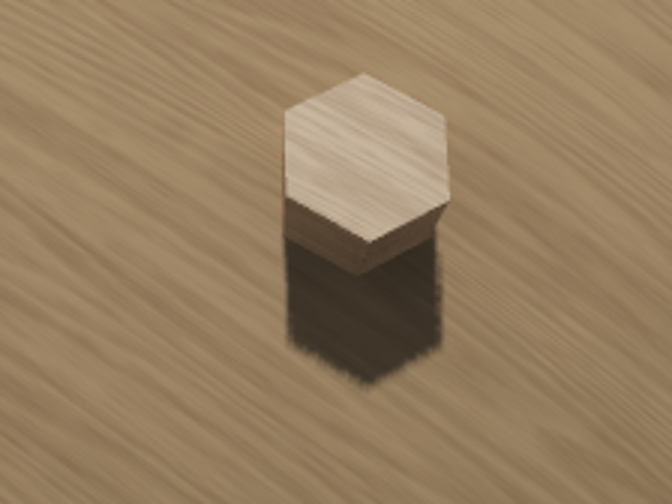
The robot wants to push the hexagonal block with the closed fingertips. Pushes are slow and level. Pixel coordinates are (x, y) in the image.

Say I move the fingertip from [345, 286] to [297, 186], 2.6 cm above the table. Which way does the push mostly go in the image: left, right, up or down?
up

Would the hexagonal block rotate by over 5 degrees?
Yes
